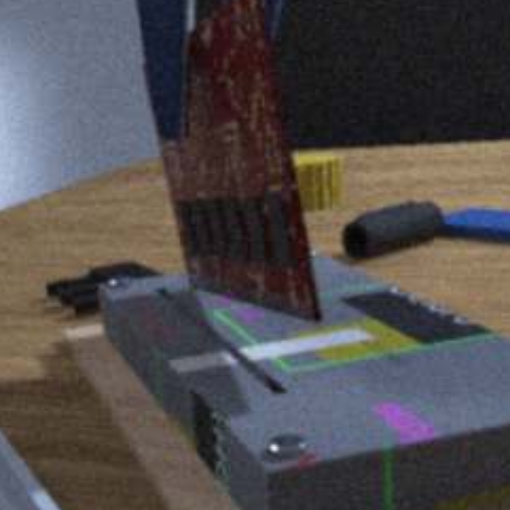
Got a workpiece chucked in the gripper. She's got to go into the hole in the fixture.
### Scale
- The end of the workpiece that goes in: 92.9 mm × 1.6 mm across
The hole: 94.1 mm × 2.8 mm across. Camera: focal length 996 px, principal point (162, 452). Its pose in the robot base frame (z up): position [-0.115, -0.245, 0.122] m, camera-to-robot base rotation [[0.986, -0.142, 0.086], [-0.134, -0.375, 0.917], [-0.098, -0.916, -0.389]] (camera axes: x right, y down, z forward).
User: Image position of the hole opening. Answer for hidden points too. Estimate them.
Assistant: (209, 331)

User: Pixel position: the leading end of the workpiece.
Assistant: (243, 301)

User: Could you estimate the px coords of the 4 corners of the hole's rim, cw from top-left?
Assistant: (155, 290), (165, 288), (286, 390), (272, 392)

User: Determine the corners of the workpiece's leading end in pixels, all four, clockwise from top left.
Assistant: (192, 288), (197, 286), (318, 320), (310, 322)

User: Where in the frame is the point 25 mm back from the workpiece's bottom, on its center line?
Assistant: (220, 189)

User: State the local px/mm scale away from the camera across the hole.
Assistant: 1.2

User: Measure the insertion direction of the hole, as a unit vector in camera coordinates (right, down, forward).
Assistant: [0.10, 0.92, 0.39]

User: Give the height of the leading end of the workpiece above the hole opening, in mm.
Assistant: 6.7

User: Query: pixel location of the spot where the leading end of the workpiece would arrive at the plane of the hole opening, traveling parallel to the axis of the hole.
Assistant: (245, 330)

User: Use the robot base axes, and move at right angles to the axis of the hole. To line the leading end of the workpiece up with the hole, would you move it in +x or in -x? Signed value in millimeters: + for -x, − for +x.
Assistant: 7.8

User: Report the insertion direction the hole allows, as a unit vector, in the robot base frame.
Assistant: [0.00, 0.00, -1.00]

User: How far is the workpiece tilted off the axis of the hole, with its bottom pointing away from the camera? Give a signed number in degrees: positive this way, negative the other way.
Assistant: -6

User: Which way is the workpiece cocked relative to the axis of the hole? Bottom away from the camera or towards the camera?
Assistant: Towards

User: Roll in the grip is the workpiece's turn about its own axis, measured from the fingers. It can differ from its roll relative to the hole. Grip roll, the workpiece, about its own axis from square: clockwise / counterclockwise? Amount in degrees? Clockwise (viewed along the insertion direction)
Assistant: 27° counterclockwise

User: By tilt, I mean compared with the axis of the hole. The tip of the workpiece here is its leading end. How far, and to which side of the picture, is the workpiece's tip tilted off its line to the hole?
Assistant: 7° to the right

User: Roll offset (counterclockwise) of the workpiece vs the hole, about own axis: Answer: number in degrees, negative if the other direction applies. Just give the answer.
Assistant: 0

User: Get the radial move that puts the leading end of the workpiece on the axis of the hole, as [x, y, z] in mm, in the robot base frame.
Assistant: [-7.8, 2.9, 0.0]
